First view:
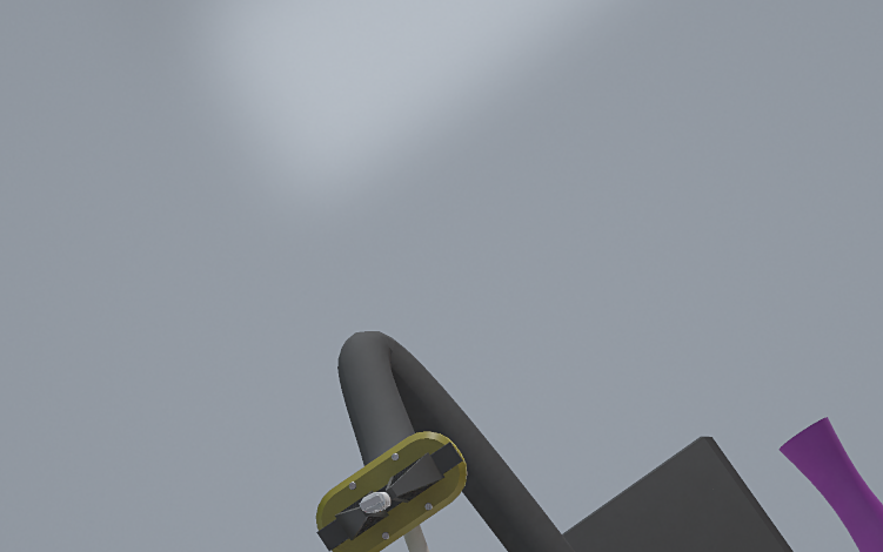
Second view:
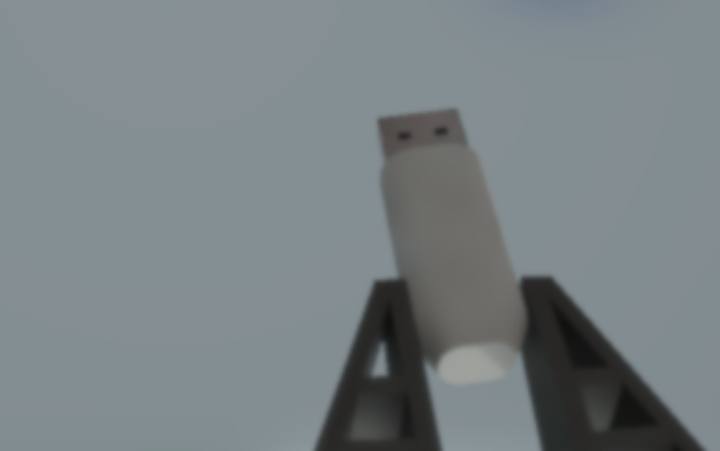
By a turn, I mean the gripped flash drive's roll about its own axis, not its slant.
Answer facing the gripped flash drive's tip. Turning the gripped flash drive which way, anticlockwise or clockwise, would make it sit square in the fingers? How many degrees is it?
8.6° anticlockwise

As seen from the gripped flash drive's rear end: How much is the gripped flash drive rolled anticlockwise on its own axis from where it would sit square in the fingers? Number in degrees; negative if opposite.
8.6

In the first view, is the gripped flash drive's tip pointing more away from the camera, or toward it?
toward

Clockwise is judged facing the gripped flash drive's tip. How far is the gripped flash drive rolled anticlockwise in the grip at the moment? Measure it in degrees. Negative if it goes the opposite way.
-8.6

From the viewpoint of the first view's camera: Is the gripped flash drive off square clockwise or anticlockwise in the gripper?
clockwise
